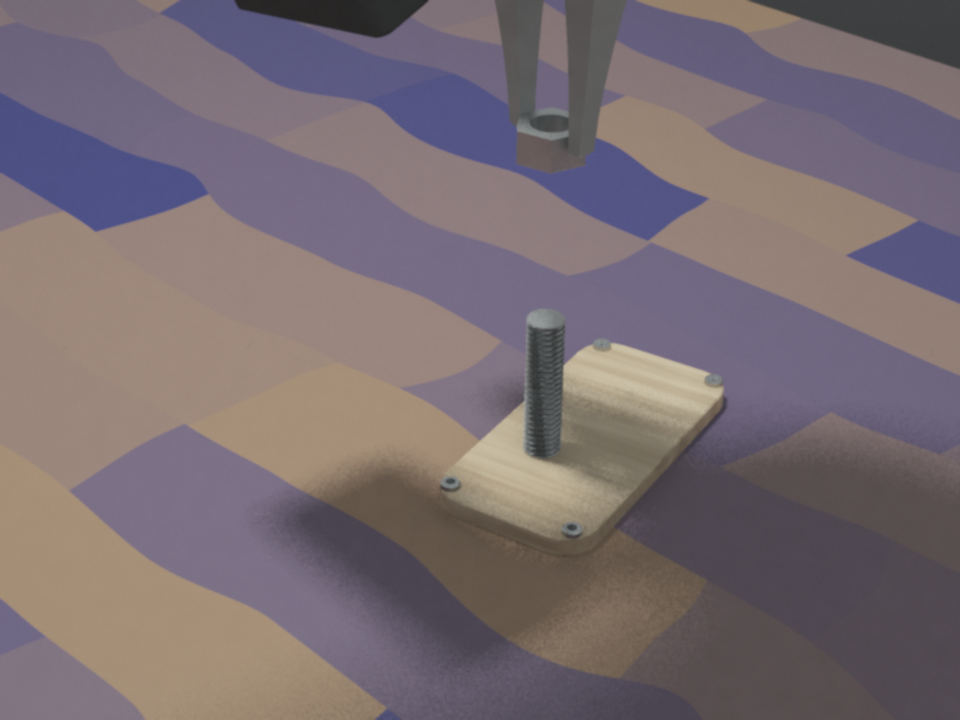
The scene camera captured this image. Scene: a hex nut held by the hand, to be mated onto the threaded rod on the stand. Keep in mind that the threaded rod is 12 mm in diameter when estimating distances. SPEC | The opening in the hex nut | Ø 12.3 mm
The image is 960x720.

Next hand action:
It's lined up and straight, so push it straight on.
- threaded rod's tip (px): (546, 317)
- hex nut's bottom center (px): (550, 156)
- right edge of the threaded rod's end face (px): (565, 318)
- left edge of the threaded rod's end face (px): (526, 317)
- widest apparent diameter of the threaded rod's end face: 38 px
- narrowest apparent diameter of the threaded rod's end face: 19 px
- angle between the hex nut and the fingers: 0 degrees
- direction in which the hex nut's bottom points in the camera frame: [-0.01, 0.85, 0.53]
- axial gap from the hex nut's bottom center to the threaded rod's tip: 52.7 mm
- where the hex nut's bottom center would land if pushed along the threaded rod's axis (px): (545, 317)
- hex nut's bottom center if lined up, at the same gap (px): (551, 156)
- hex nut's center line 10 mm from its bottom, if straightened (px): (551, 124)
